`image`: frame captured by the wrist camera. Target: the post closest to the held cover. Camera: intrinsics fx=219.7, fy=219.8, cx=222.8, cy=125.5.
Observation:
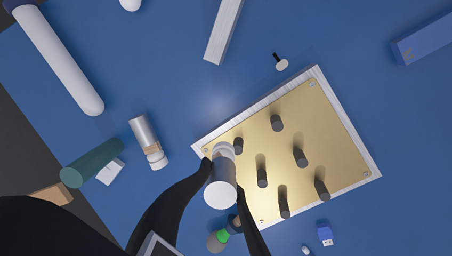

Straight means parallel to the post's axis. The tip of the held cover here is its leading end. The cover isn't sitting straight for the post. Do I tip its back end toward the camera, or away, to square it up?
Away
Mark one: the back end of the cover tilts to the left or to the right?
right
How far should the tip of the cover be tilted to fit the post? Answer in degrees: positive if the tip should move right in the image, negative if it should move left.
+5°
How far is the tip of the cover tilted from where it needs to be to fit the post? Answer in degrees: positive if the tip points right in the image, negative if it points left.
-5°
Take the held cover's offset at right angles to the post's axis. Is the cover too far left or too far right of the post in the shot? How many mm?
Left, 13 mm
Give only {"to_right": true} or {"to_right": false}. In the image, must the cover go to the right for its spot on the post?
{"to_right": true}
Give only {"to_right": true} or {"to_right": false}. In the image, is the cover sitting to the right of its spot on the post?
{"to_right": false}
